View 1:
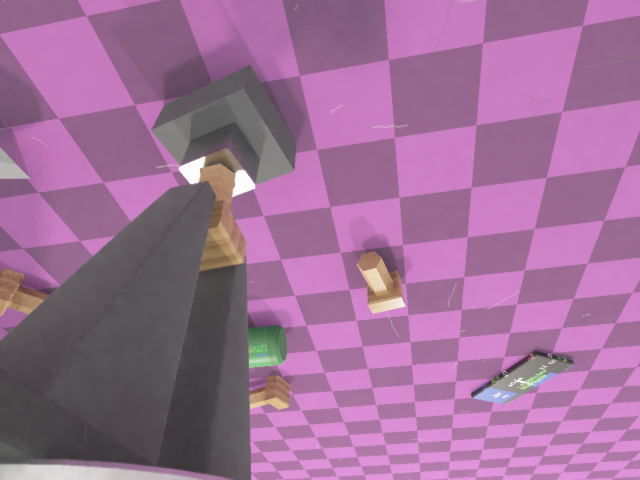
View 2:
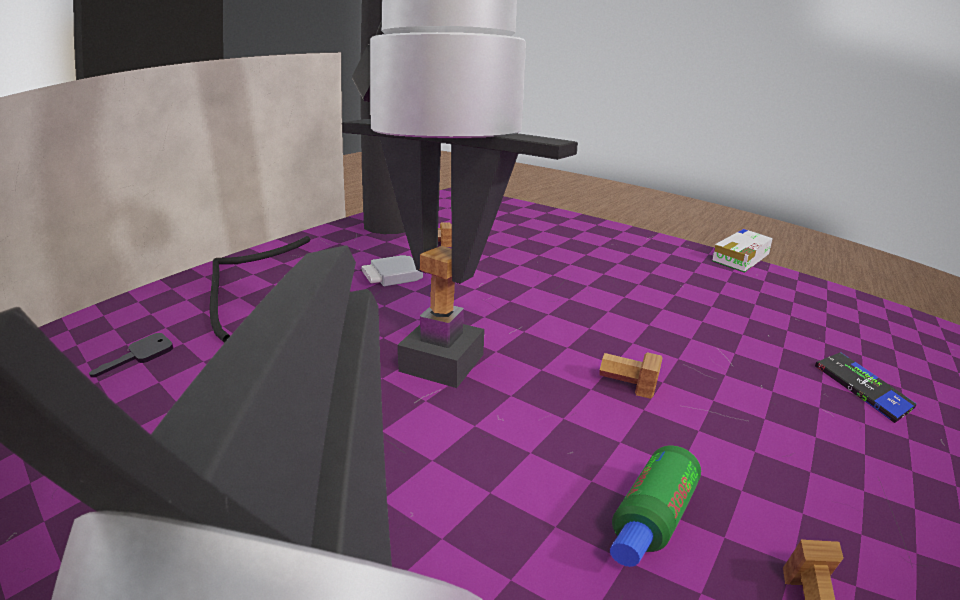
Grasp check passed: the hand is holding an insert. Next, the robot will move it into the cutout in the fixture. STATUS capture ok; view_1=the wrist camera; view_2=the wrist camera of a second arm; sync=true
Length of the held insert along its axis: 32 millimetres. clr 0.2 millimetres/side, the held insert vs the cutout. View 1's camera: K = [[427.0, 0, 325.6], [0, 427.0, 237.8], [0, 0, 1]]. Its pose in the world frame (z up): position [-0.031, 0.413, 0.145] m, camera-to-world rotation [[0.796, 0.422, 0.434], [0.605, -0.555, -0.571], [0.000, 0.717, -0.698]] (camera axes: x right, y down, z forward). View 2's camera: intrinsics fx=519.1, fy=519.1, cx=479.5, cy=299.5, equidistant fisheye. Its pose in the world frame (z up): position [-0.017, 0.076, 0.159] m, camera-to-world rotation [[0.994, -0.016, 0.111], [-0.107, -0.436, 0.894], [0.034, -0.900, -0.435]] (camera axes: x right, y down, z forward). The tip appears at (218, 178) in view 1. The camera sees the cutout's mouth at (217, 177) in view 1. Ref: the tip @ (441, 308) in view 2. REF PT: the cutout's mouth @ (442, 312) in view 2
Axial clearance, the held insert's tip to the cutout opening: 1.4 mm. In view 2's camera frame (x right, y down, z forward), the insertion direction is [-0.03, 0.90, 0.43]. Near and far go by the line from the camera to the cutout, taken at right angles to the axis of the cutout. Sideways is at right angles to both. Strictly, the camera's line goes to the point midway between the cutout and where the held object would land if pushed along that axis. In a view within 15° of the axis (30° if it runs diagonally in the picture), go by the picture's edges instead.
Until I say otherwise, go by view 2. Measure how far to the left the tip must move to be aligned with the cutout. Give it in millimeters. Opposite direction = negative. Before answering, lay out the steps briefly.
Tip at (441, 308), cutout at (442, 312)
Gap along the axis ≈ 1.4 mm
Pushed straight in, it lands at (441, 311)
Its miss has a component of 0.3 px to the left
Scale that way ≈ 1.87 px/mm
Offset = 0.3 / 1.87 = 0.2 mm
Answer: -0.2

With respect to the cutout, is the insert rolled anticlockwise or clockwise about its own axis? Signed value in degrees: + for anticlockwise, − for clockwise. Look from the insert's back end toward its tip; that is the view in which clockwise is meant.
-11

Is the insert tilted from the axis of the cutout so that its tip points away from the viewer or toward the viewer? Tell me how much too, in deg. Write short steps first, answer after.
If it were straight, the insert would be seen about 63° from end-on
It's seen about 64° from end-on
Its back end leans 64 - 63 = 1° away from the viewer, so its tip points toward the viewer
Answer: 1° toward
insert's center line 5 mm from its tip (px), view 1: (215, 188)
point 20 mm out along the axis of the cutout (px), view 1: (205, 219)
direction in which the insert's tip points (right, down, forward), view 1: [-0.04, -0.72, 0.69]
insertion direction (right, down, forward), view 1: [0.00, -0.72, 0.70]
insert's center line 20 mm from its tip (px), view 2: (443, 274)
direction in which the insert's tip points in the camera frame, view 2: [-0.07, 0.91, 0.42]
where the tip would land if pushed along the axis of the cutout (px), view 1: (218, 175)

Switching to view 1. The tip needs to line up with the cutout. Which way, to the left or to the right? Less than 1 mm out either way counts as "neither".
neither
